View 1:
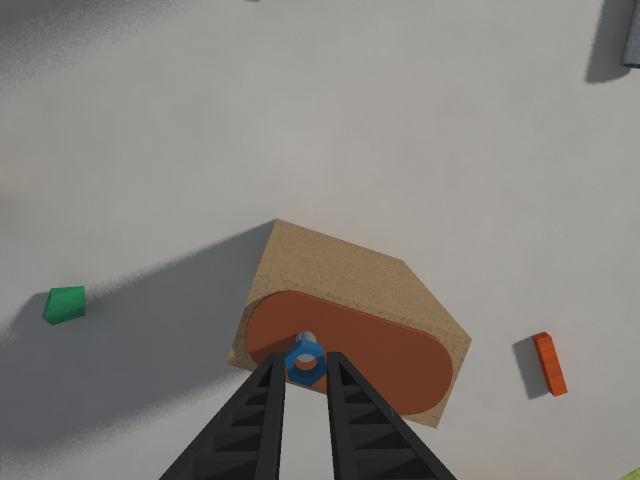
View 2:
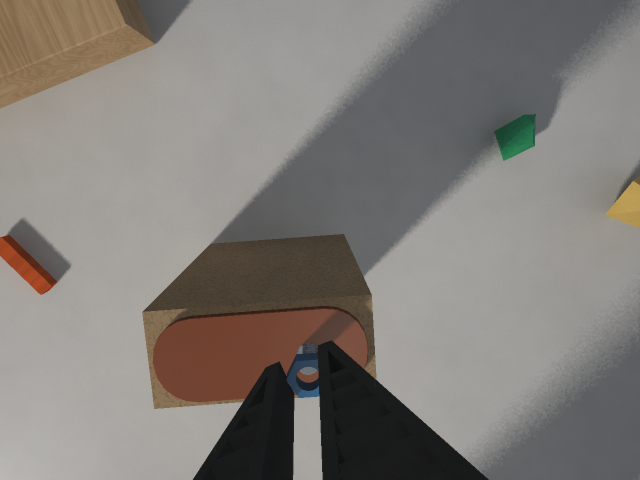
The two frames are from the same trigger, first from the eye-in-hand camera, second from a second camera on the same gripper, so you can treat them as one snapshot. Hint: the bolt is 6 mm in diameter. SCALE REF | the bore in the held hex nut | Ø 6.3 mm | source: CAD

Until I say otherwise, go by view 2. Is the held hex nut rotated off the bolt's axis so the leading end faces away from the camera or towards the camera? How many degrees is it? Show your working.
Leading end at (308, 370)
10 mm back along its center line: (308, 387)
If it were straight, that would be at (308, 387)
The difference has a component of 0.0 px towards the camera
At about 3.97 px/mm, that's 0.0 / 3.97 = 0.0 mm
Its tail end leans asin(0.0 / 10) = 0° that way
=> 0°
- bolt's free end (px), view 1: (305, 352)
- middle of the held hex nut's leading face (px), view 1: (305, 358)
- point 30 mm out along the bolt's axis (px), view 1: (306, 403)
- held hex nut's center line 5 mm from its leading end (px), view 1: (305, 366)
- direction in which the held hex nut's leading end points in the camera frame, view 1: [-0.03, -0.16, 0.99]
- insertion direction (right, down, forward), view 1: [-0.03, -0.16, 0.99]
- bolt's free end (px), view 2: (308, 364)
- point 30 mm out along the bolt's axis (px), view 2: (309, 418)
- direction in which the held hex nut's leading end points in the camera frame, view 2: [-0.02, -0.16, 0.99]
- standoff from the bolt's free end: 4.3 mm
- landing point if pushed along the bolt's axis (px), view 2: (308, 364)
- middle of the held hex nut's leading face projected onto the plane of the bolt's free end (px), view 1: (305, 352)
